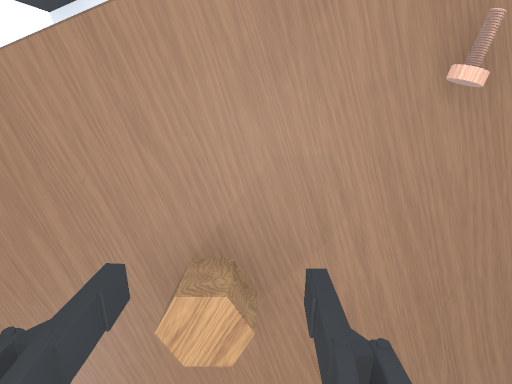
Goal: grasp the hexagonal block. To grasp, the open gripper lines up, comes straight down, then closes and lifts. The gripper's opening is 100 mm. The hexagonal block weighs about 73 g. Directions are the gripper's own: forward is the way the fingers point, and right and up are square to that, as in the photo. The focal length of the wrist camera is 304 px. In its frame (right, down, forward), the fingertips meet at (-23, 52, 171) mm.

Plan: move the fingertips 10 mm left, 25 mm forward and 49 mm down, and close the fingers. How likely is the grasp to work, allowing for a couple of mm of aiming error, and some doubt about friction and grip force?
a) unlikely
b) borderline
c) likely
c

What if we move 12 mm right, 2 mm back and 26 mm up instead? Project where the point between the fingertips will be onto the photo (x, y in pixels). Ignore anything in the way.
(235, 245)

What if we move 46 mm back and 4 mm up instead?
(197, 343)

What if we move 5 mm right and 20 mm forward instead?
(228, 264)

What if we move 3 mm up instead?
(215, 279)

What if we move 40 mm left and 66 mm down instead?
(156, 369)

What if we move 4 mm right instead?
(222, 283)

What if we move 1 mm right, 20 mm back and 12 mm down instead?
(211, 327)

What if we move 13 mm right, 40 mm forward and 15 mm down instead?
(243, 267)
